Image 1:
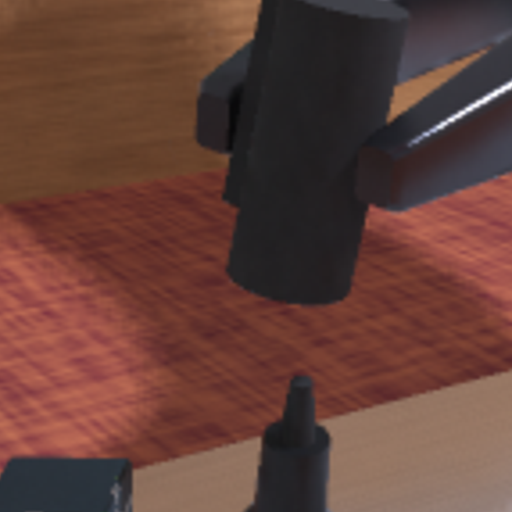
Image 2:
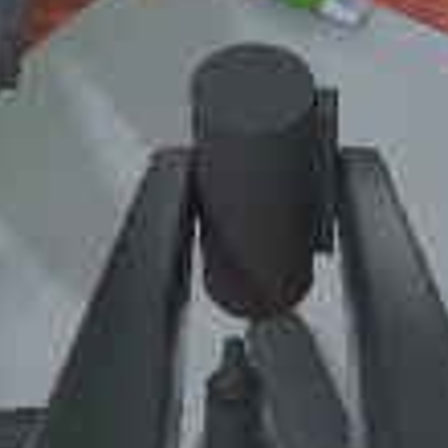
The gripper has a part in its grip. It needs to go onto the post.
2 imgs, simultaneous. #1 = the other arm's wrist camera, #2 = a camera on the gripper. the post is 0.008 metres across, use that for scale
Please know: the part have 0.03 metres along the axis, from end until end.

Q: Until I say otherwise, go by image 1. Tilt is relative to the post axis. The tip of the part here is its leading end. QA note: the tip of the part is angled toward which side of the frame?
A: Left
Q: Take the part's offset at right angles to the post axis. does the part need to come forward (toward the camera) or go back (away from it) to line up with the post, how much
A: forward, 2 mm
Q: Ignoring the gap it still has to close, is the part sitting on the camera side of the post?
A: No
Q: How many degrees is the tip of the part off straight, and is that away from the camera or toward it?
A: 9.3°, toward the camera
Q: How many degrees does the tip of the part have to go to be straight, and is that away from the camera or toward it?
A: 9.3°, away from the camera
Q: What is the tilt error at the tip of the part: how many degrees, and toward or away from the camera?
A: 9.3° toward the camera
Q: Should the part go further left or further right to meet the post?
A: right
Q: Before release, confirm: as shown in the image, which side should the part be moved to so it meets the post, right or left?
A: Right
